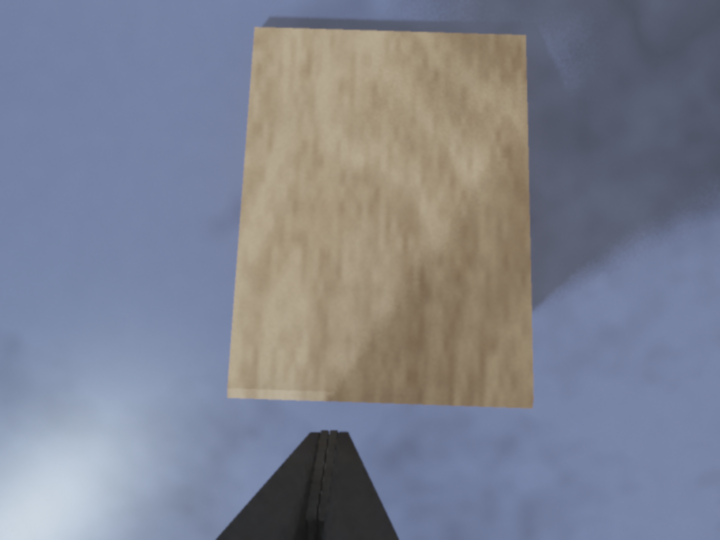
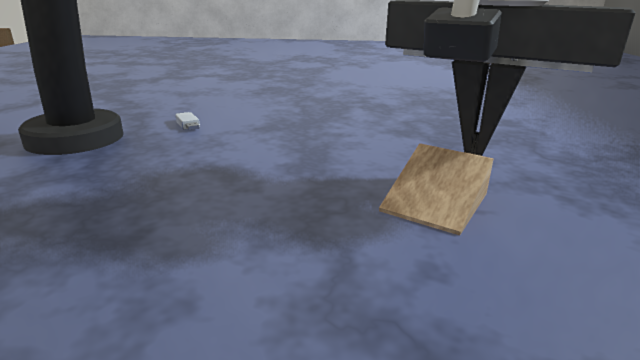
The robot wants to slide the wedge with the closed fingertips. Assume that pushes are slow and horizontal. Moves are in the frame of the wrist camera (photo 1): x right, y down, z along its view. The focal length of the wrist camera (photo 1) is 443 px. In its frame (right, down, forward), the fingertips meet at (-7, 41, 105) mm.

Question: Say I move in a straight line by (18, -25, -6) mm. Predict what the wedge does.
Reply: It slides, and turns counterclockwise by about 10° (seen from above).
